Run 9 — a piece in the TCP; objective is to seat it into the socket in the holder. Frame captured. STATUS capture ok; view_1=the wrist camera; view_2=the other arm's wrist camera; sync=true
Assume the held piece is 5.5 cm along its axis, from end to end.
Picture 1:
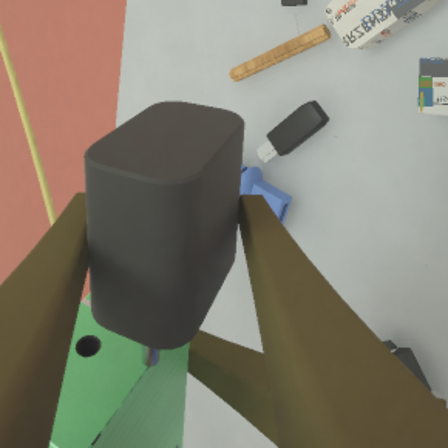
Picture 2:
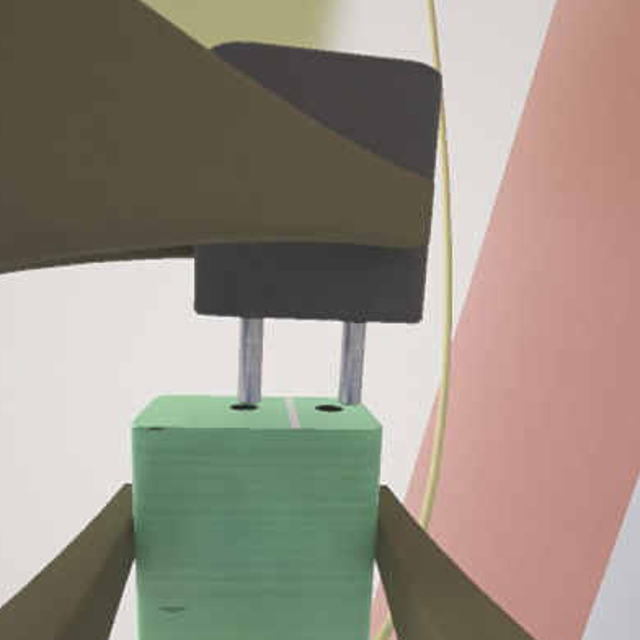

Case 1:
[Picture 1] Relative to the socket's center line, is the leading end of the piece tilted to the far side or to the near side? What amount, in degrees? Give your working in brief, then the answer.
If it were straight, the piece would be seen about 42° from end-on
It's seen about 44° from end-on
Its rear end leans 44 - 42 = 2° to the far side, so its leading end points to the near side
=> Near side, 2°
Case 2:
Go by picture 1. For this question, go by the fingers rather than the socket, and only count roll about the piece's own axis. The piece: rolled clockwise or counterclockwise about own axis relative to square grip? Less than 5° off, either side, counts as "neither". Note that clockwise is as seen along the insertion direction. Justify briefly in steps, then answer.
Across its leading end, its midline runs from (160, 327) to (175, 333)
Square in the fingers, that would run from (159, 330) to (176, 330)
So it's rolled about 26° clockwise
=> Clockwise
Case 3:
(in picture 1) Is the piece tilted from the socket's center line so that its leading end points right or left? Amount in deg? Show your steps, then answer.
Leading end at (168, 330)
50 mm back along its center line: (171, 153)
If it were straight, that would be at (175, 157)
The difference has a component of 3.6 px left
At about 4.52 px/mm, that's 3.6 / 4.52 = 0.8 mm
Its rear end leans asin(0.8 / 50) = 1° that way, so its leading end points right
=> Right, 1°
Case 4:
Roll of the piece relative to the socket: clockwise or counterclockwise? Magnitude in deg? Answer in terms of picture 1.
Counterclockwise, 6°
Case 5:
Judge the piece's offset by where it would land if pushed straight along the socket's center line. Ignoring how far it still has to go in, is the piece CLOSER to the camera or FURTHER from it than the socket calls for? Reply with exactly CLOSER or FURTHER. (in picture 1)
CLOSER
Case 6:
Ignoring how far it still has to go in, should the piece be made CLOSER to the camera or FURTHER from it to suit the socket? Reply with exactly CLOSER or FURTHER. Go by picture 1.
FURTHER
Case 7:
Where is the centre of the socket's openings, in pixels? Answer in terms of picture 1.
(111, 319)
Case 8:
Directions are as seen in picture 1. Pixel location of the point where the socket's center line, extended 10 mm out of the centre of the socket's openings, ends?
(111, 291)
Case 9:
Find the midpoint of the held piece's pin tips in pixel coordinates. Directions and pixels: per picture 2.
(299, 403)
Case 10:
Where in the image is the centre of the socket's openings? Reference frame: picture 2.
(286, 407)
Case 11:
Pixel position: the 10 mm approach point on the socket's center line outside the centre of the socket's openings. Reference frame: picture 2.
(287, 363)
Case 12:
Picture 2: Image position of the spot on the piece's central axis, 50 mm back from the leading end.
(314, 117)
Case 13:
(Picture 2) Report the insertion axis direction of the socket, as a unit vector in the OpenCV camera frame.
[-0.02, 0.98, 0.18]
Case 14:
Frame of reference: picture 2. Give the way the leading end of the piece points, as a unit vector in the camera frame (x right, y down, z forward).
[-0.04, 0.99, 0.15]
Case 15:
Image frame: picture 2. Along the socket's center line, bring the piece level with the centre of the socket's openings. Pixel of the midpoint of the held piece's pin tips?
(298, 430)
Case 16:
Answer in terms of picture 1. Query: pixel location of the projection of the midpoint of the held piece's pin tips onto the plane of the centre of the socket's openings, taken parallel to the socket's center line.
(167, 345)
